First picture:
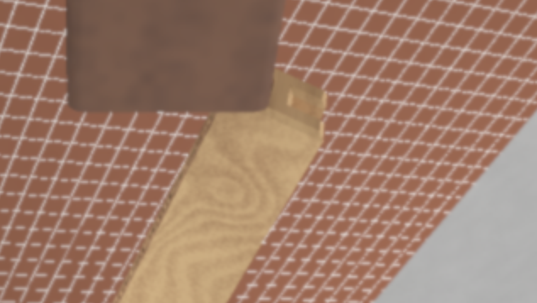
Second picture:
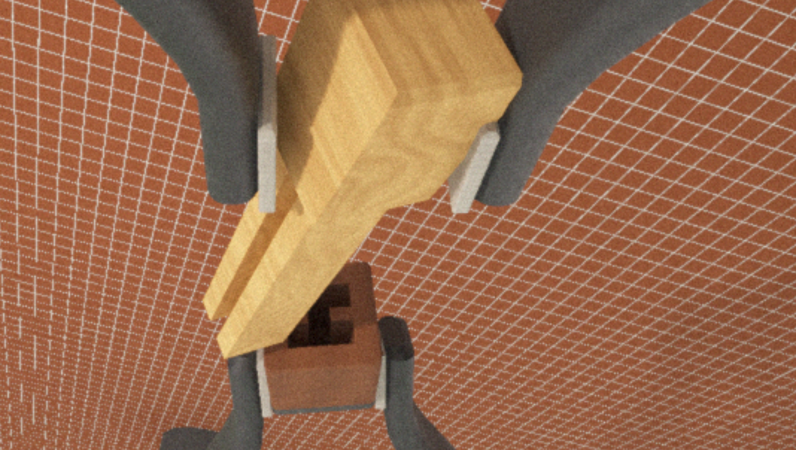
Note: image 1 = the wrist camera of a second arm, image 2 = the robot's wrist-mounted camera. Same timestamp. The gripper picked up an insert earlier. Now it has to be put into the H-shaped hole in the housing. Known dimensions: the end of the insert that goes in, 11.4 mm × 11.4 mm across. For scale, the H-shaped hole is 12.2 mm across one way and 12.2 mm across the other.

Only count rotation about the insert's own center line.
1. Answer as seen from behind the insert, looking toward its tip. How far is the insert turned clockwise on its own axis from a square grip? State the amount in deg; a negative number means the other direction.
-22

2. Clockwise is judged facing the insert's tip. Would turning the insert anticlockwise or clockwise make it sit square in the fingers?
anticlockwise

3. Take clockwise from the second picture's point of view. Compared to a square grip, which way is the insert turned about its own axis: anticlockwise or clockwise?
anticlockwise

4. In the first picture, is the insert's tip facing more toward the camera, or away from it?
toward

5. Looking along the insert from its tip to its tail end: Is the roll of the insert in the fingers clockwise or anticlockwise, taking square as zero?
clockwise
